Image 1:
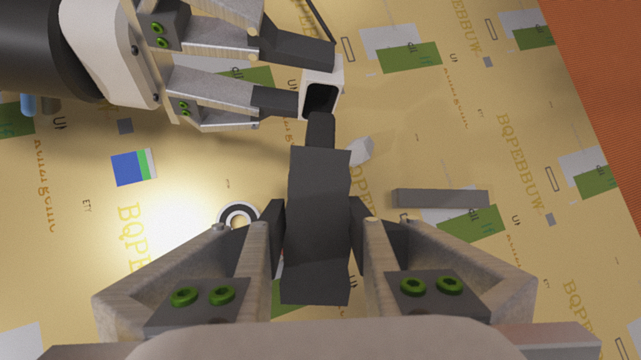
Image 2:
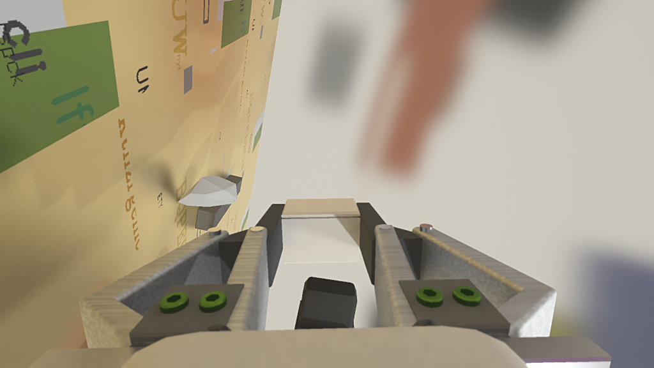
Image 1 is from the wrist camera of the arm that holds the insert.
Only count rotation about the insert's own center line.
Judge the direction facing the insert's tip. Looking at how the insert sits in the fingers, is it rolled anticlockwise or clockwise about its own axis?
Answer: anticlockwise
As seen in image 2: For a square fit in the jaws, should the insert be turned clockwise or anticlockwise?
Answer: clockwise
